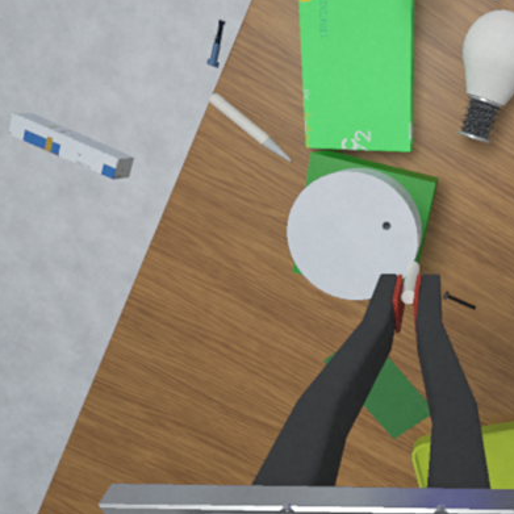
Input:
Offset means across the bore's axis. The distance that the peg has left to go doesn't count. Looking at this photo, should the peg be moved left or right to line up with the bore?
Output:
It should be moved left.
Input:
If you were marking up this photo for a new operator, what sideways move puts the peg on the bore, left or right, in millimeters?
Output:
Left, 25.2 mm
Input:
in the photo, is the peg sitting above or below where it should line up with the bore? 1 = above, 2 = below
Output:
2
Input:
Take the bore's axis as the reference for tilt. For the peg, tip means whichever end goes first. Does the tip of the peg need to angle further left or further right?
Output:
Further right
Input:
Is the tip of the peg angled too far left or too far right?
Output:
Too far left
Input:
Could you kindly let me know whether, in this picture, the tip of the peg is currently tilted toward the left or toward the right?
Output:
The tip is tilted toward the left.
